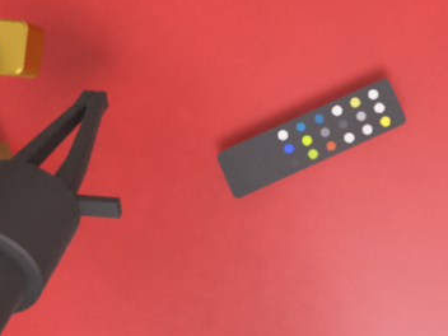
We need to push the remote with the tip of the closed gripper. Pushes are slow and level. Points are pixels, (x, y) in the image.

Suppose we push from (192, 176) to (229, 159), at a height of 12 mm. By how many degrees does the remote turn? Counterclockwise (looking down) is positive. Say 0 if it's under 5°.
0
